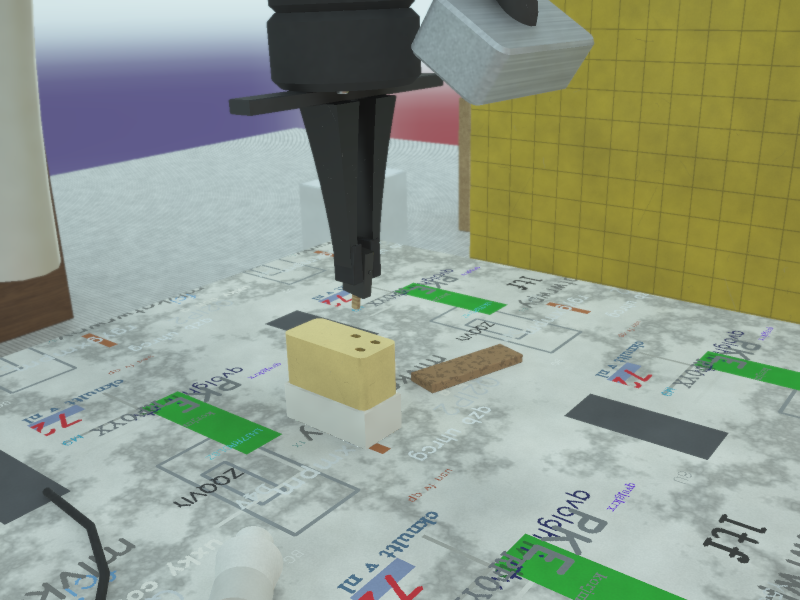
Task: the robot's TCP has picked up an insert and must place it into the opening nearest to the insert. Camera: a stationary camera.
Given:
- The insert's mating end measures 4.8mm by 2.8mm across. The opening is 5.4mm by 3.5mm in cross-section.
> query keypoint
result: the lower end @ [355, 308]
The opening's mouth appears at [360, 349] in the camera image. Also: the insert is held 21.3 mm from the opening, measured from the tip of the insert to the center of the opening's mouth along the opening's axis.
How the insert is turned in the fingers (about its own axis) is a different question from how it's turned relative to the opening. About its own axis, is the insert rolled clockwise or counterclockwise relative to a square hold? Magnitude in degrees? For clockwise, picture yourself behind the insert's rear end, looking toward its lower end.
Unclear from this view: probably between 13° clockwise and 34° counterclockwise. A closer look or another angle would help.
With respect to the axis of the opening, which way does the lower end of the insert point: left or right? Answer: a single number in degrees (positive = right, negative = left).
-5
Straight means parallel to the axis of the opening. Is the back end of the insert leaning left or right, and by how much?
Right, 5°
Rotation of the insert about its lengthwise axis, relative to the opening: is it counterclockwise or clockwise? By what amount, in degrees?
Unclear from this view: somewhere between 34° clockwise and 14° counterclockwise. A closer look or another angle would help.
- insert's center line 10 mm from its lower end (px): [356, 289]
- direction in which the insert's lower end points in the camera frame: [-0.07, 0.90, 0.42]
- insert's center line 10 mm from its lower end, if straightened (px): [354, 288]
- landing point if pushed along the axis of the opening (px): [357, 348]
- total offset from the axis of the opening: 2 mm
